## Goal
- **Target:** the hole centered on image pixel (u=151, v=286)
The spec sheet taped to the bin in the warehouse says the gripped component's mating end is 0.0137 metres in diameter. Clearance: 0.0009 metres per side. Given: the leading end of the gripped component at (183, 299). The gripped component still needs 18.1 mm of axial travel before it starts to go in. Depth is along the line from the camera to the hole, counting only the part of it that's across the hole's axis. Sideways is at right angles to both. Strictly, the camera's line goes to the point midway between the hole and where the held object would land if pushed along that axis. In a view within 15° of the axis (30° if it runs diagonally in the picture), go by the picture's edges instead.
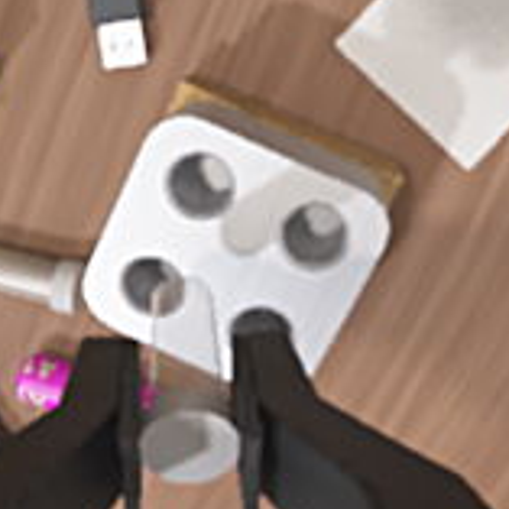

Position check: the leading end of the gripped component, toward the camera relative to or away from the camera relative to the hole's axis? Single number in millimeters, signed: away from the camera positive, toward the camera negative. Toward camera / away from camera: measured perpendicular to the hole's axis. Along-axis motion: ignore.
-10.3
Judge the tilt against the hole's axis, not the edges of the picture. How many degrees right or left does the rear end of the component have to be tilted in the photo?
13° left.
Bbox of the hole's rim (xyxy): [121, 259, 181, 313]
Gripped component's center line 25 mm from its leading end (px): (185, 358)
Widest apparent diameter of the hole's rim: 61 px
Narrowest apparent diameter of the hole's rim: 53 px
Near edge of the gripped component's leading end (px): (195, 278)
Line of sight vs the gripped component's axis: 29°
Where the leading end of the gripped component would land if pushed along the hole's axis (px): (197, 270)
